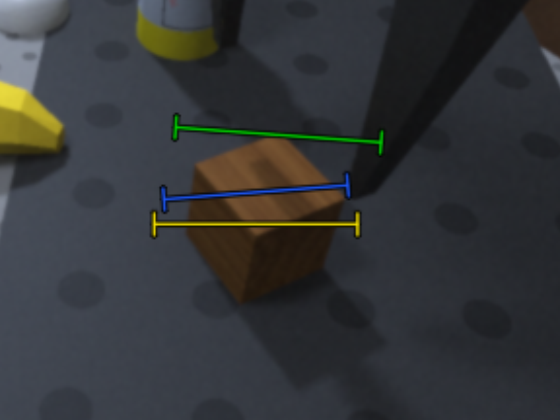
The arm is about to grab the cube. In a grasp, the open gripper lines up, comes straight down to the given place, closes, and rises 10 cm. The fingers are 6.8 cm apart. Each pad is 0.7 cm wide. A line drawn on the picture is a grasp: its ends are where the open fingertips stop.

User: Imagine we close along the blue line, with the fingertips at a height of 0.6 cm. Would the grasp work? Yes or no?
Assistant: No
